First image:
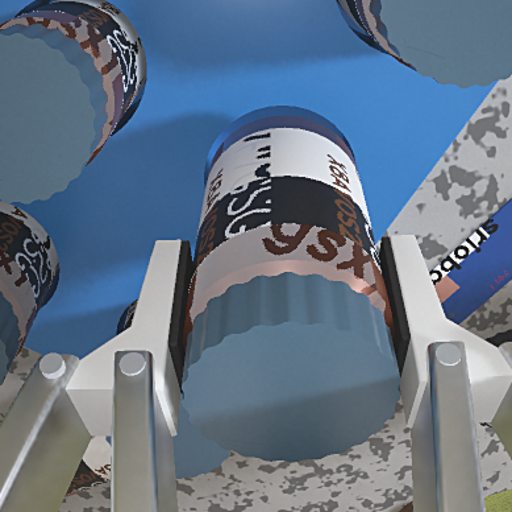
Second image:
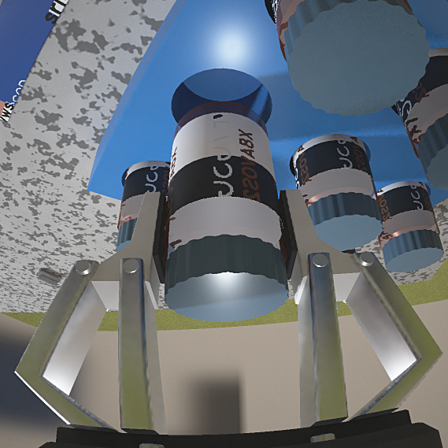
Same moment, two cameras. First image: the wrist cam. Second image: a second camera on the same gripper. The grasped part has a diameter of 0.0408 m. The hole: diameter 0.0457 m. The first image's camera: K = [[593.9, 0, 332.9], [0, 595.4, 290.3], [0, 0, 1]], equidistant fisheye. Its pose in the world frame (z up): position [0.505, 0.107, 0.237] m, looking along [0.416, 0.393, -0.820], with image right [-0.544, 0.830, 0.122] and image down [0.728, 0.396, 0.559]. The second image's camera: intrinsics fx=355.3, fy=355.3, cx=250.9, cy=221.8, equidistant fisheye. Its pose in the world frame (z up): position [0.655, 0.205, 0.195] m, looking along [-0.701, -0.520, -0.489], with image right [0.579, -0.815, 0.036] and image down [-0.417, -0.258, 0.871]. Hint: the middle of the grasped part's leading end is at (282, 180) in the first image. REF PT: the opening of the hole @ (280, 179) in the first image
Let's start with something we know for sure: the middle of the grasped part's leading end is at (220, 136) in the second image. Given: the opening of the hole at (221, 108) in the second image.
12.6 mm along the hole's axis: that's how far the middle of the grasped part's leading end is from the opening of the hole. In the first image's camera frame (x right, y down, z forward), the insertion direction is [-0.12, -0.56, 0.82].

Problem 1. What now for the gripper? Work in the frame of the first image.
Tilt the grasped part's tail end 2.4° right and 6.1° closer to the camera, pivoting on its leading end. Shift the grasped part 5.0 mm farther from the camera. Then push it straight in.
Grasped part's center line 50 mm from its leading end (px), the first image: (287, 302)
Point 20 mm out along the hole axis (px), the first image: (284, 209)
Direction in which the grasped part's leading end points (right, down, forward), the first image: [-0.09, -0.65, 0.76]
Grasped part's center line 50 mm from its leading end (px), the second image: (223, 231)
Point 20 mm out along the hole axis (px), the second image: (220, 141)
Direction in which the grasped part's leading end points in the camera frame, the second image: [-0.08, -0.81, 0.58]
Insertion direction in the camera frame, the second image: [-0.04, -0.87, 0.49]
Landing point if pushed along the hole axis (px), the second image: (221, 116)
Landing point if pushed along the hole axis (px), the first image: (280, 163)
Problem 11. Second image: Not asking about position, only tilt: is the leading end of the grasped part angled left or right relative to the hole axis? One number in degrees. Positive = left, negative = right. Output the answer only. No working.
1.8
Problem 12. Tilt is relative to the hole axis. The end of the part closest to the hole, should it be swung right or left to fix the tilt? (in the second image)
It should be swung right.
